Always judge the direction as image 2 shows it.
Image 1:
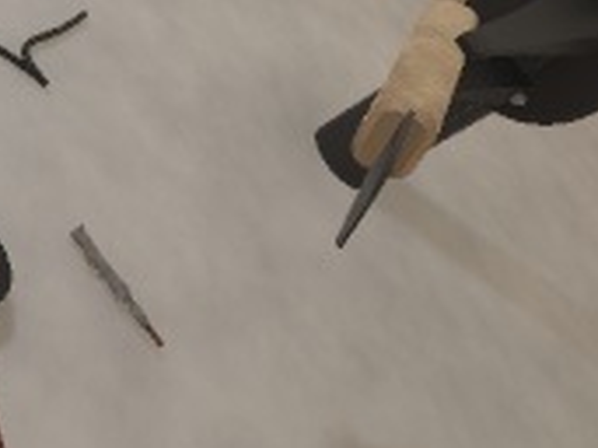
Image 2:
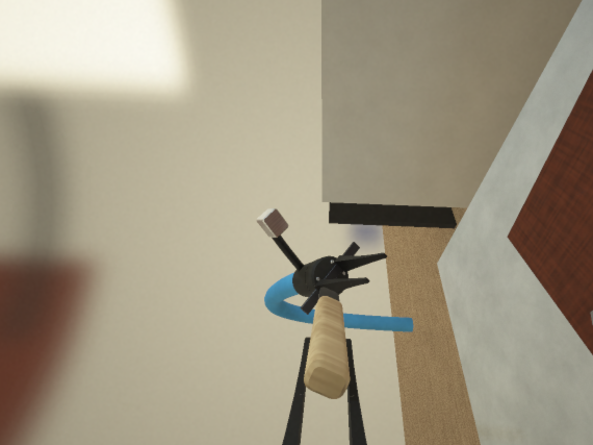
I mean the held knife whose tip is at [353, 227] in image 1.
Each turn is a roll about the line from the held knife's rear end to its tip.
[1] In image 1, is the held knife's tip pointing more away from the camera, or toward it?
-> Toward
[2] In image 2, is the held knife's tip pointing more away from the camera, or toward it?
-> Away
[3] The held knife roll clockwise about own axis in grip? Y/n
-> Yes
